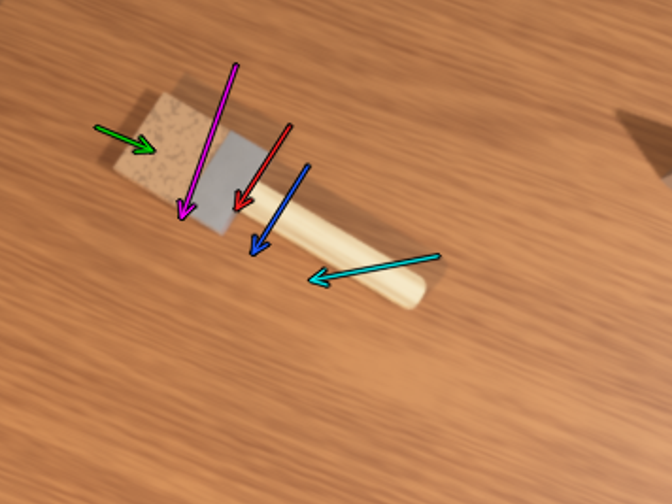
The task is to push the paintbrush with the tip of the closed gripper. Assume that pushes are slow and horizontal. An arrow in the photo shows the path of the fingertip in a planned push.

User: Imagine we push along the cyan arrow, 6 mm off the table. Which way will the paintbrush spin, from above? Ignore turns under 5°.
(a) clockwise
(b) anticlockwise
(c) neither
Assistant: a
